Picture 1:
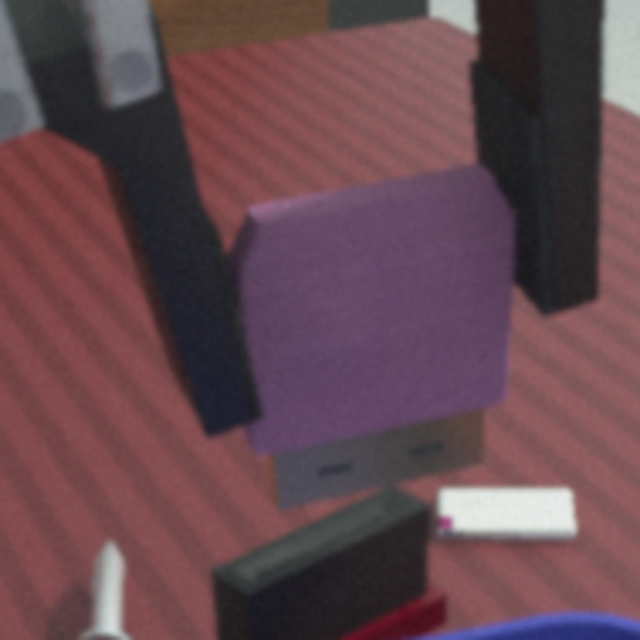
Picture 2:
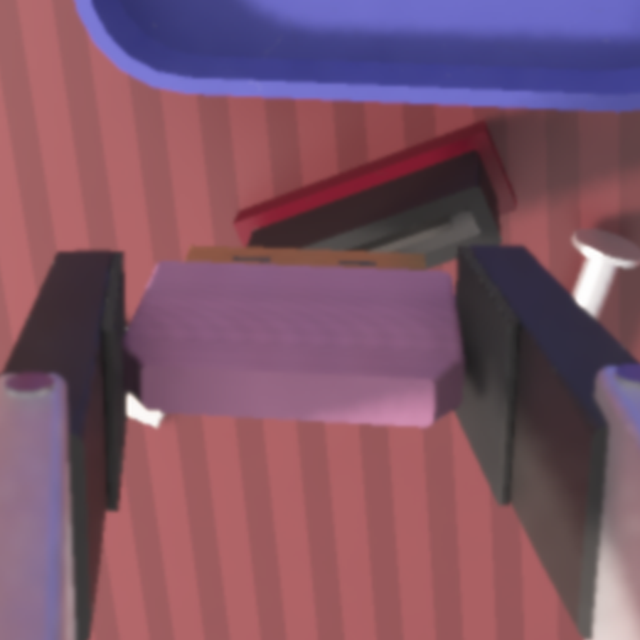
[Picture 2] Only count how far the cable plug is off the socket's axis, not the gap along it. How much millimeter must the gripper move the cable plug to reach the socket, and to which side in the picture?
8.6 mm to the right
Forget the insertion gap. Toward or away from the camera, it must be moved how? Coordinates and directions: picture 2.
Away from the camera
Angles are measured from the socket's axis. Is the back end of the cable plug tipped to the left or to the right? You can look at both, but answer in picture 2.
right
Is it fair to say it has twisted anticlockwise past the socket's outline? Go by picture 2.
No
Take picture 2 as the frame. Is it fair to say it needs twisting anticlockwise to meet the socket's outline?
Yes
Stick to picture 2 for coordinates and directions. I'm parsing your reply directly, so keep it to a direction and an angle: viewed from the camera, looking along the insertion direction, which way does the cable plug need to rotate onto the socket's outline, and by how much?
counterclockwise 24°
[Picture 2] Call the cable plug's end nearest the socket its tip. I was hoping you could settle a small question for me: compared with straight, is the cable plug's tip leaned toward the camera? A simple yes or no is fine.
No
